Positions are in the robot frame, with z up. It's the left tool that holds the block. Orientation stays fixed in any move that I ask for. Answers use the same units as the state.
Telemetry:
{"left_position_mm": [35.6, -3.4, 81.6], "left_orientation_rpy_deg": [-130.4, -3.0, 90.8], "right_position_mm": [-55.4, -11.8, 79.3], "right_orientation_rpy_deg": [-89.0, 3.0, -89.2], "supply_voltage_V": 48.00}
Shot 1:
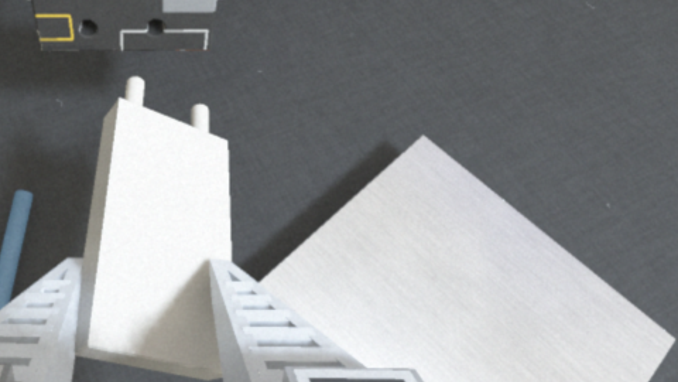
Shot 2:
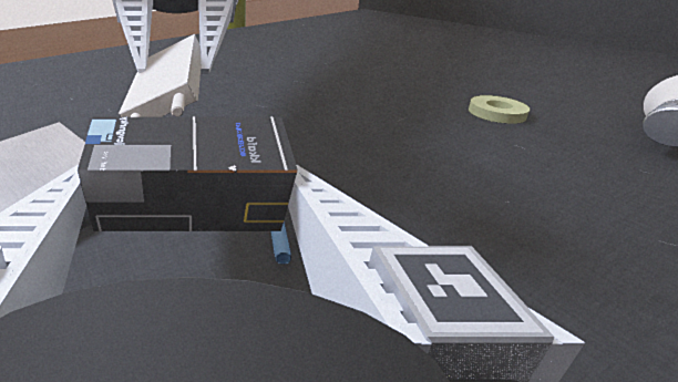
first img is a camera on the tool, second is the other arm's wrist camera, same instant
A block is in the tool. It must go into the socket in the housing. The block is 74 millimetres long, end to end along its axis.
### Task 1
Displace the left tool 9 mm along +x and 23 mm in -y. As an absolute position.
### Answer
[44.6, -26.4, 81.6]
